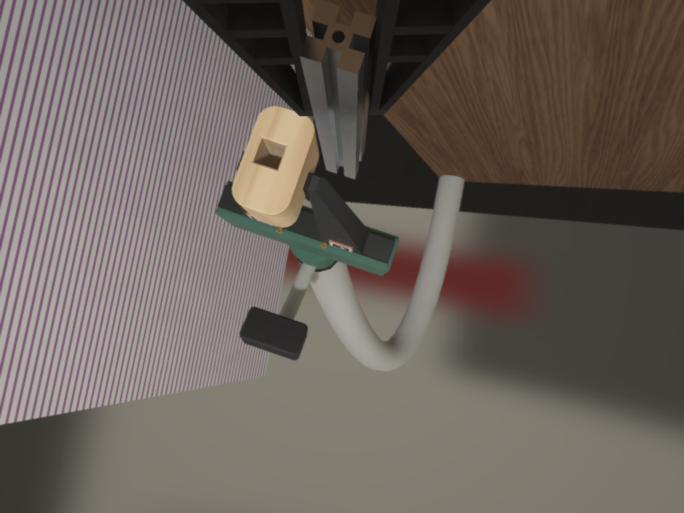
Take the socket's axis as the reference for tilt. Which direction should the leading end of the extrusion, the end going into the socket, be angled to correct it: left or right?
left

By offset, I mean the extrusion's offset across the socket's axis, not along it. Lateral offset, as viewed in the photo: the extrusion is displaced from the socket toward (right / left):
Right

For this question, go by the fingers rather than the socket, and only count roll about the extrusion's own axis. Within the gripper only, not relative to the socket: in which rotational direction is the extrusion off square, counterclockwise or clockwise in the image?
Clockwise

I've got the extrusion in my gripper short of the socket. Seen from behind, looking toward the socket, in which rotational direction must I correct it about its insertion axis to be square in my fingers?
Counter-clockwise

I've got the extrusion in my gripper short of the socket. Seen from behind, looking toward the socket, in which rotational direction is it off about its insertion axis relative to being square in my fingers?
Clockwise

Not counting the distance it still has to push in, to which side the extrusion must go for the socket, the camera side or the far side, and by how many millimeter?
To the far side, 20 mm.

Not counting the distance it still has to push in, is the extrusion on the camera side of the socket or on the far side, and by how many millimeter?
On the camera side, 20 mm.

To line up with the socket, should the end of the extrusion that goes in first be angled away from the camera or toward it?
toward
